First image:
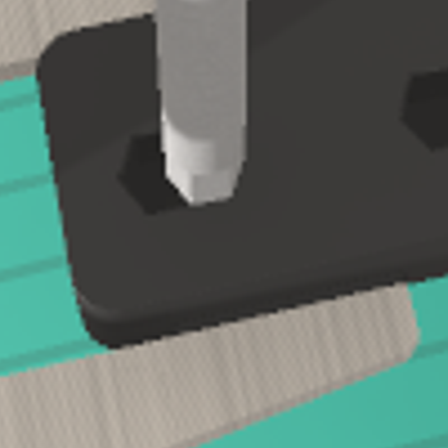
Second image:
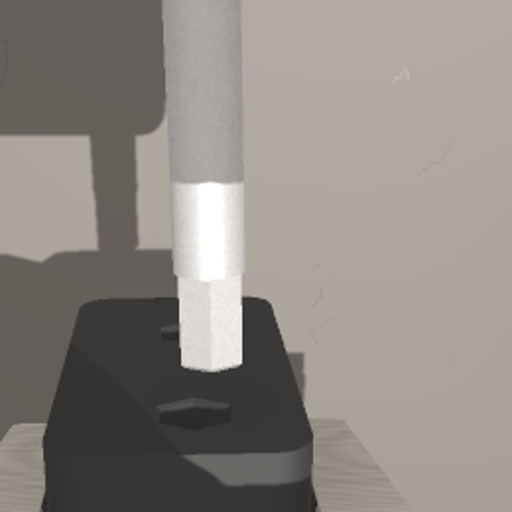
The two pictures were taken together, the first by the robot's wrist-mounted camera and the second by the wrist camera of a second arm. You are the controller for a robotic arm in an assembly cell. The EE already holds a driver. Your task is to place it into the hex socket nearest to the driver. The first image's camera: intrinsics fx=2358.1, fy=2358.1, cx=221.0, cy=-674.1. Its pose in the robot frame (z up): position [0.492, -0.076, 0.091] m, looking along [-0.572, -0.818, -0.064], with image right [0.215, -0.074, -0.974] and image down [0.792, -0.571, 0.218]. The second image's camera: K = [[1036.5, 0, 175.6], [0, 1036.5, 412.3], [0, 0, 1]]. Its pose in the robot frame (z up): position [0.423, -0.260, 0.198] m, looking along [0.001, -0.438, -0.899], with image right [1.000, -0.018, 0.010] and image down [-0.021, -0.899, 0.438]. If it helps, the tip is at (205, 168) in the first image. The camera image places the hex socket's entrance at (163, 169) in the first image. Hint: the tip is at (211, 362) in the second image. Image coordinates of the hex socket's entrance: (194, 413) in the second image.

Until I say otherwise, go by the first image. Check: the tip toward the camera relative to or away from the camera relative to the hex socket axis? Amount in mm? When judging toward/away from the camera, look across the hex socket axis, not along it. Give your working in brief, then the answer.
The first image: tip at (205, 168), hex socket at (163, 169)
The second image: tip at (211, 362), hex socket at (194, 413)
Let g be the gap along the axis, d the offset away from the first image's camera, and s the offset to the right in the first image
s ≈ 4.0 mm
In the first image it looks -0.4 mm out along the axis: 0.28 g + 0.96 d - 0.03 s = -0.4
In the second image it looks 5.4 mm out along the axis: 0.93 g + 0.04 d + 0.38 s = 5.4
Solving: g = 4.2 mm, d = -1.5 mm
Answer: toward, 1.5 mm
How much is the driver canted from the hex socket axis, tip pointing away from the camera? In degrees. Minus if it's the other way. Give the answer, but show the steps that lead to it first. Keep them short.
If it were straight, the driver would be seen about 16° from end-on
It's seen about 17° from end-on
Its rear end leans 17 - 16 = 1° away from the camera, so its tip points toward the camera
Answer: -1
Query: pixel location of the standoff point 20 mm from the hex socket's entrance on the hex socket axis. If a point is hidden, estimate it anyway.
(156, 103)
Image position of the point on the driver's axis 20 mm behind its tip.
(203, 96)
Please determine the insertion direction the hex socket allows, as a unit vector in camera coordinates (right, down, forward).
[0.01, 0.58, 0.81]
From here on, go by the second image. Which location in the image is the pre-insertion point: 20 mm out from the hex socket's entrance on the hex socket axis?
(191, 224)
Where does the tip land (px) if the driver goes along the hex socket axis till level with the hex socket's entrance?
(212, 399)
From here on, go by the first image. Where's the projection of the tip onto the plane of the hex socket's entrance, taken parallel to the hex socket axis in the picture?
(205, 181)
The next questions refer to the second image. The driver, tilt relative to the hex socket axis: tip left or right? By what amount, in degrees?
right, 1 degree
